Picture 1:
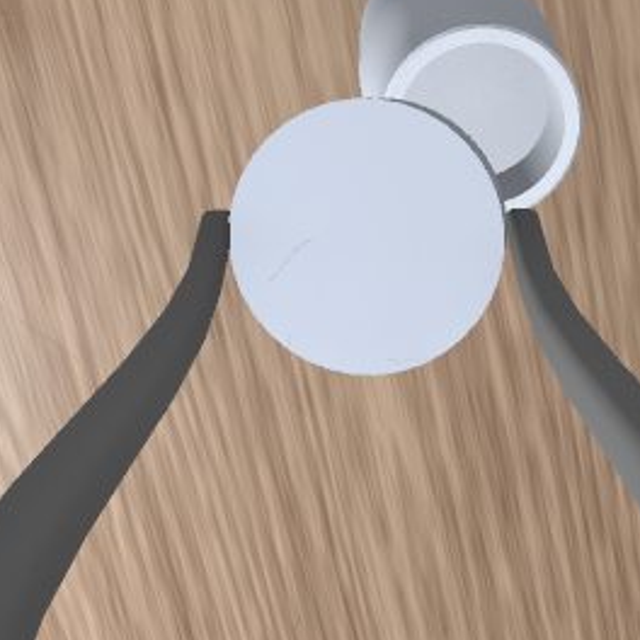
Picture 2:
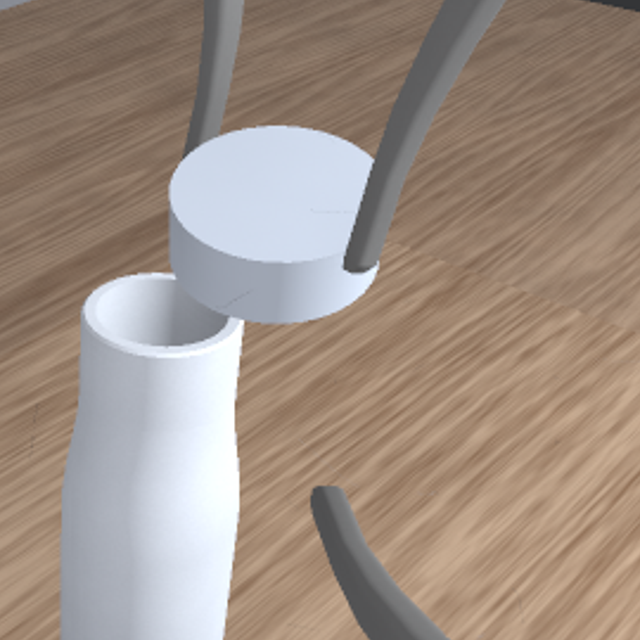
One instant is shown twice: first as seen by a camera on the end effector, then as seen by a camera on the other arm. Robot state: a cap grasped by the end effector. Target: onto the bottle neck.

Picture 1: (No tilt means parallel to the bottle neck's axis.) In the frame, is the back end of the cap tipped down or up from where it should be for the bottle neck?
up

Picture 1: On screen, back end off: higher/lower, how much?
Higher, 10°

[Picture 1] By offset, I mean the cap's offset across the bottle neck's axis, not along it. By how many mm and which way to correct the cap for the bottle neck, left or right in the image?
18.0 mm right

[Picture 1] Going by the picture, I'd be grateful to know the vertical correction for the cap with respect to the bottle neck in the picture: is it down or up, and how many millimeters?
Up, 12.7 mm
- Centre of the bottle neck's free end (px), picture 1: (481, 125)
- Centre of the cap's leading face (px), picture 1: (377, 226)
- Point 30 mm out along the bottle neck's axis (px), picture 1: (500, 168)
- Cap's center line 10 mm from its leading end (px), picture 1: (368, 233)
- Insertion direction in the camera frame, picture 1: [0.03, -0.27, 0.96]
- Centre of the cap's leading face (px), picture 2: (272, 252)
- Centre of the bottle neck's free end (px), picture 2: (162, 310)
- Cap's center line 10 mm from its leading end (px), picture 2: (276, 213)
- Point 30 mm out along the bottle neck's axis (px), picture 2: (170, 180)
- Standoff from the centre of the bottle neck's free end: 18.0 mm
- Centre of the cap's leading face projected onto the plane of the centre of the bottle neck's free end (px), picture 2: (262, 330)
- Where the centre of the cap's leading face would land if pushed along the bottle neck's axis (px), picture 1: (376, 195)

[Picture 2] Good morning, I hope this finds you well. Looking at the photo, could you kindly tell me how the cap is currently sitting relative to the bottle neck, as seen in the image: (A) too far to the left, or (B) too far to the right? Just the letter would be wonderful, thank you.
B

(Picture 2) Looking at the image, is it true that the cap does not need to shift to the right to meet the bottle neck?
Yes
